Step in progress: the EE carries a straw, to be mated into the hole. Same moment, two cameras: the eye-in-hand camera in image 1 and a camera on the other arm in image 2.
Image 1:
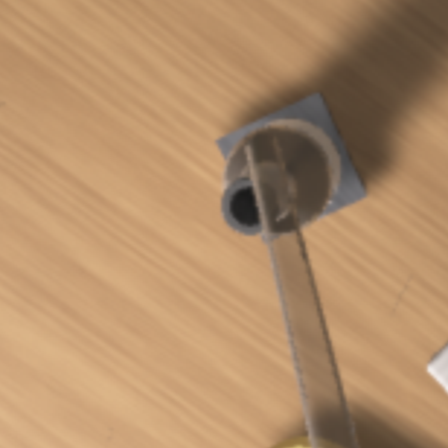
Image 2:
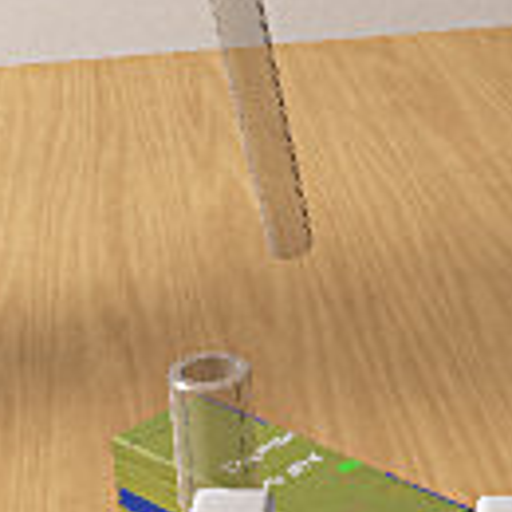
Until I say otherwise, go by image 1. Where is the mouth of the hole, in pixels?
(249, 206)

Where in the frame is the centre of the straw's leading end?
(262, 148)

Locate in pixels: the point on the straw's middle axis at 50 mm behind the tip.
(295, 284)

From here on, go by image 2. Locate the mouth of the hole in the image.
(209, 369)

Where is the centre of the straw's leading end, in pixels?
(290, 243)

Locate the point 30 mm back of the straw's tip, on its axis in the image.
(246, 46)

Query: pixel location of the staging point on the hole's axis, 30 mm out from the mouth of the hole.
(190, 138)

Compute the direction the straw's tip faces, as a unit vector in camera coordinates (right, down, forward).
[0.13, 0.71, 0.69]

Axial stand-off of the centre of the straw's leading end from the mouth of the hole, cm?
1.44 cm

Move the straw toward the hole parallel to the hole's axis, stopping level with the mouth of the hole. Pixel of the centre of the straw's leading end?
(296, 348)

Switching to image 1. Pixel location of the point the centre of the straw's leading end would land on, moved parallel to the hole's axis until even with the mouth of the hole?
(270, 143)

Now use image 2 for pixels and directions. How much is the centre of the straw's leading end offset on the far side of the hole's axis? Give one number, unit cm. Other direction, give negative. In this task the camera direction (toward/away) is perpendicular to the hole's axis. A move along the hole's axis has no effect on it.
0.40

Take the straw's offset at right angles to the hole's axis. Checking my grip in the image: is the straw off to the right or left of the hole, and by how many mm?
Right, 11.0 mm

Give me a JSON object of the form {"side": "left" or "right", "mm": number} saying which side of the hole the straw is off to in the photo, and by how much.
{"side": "right", "mm": 11.0}

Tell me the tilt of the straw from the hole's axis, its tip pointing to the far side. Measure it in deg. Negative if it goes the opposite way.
20.5

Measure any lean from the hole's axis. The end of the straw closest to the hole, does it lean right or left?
It leans right.

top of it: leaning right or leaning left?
left

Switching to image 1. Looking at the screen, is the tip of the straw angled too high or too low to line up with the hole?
Too high

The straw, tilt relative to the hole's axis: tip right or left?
left

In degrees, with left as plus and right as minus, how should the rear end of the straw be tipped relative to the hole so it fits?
+10.5°
